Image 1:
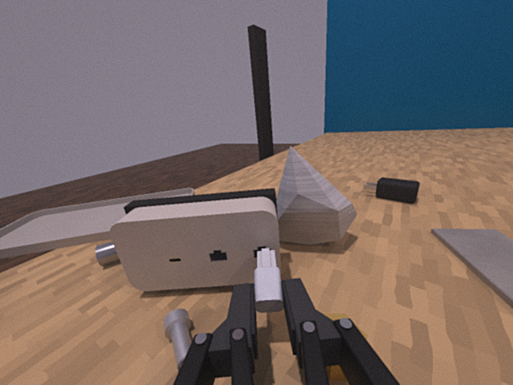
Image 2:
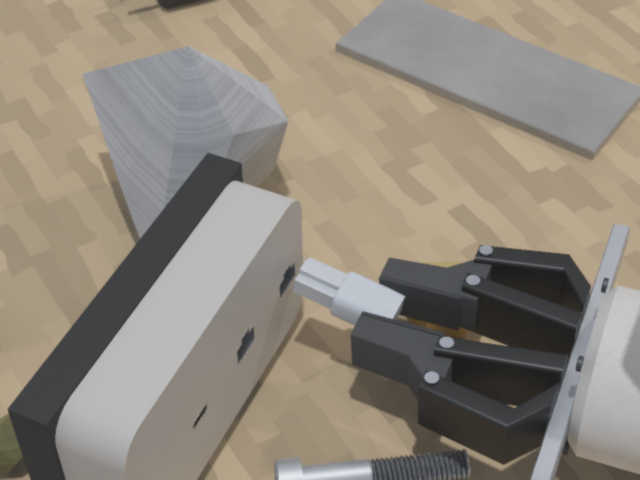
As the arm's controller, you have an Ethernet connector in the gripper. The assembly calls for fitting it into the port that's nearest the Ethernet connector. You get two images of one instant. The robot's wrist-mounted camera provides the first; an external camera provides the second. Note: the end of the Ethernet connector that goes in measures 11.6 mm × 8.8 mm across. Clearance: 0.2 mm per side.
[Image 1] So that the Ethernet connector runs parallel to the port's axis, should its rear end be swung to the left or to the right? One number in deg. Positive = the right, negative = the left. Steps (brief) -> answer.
Tip at [266, 254]
30 mm back along its center line: [268, 295]
If it were straight, that would be at [268, 290]
The difference has a component of 0.0 px to the left
At about 1.83 px/mm, that's 0.0 / 1.83 = 0.0 mm
Its rear end leans asin(0.0 / 30) = 0° that way
So: 0
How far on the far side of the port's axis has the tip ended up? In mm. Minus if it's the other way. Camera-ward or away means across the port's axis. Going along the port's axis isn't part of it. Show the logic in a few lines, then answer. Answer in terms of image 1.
Image 1: tip at [266, 254], port at [262, 253]
Image 2: tip at [300, 274], port at [287, 280]
Let g be the gap along the axis, d the offset away from image 1's camera, and s the offset to the right in image 1
s ≈ 2.6 mm
In image 1 it looks 0.4 mm out along the axis: 0.62 g + 0.79 d - 0.01 s = 0.4
In image 2 it looks 3.6 mm out along the axis: 0.95 g + 0.23 d + 0.2 s = 3.6
Solving: g = 3.8 mm, d = -2.5 mm
So: -2.5
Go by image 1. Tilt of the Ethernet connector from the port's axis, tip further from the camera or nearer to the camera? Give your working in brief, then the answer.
Tip at [266, 254]
30 mm back along its center line: [268, 295]
If it were straight, that would be at [268, 290]
The difference has a component of 6.3 px further from the camera
At about 1.37 px/mm, that's 6.3 / 1.37 = 4.6 mm
Its rear end leans asin(4.6 / 30) = 9° that way, so its tip points nearer to the camera
So: nearer
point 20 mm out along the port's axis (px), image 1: [263, 274]
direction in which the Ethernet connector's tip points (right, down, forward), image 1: [-0.01, -0.50, 0.86]
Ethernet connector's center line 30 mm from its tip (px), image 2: [379, 310]
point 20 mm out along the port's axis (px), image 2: [340, 298]
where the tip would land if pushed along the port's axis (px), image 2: [290, 270]
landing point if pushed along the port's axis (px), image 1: [265, 250]
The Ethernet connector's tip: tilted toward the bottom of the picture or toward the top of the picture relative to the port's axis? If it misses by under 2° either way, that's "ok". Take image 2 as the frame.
up
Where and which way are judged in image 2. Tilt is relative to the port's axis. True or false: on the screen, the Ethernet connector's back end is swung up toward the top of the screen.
False
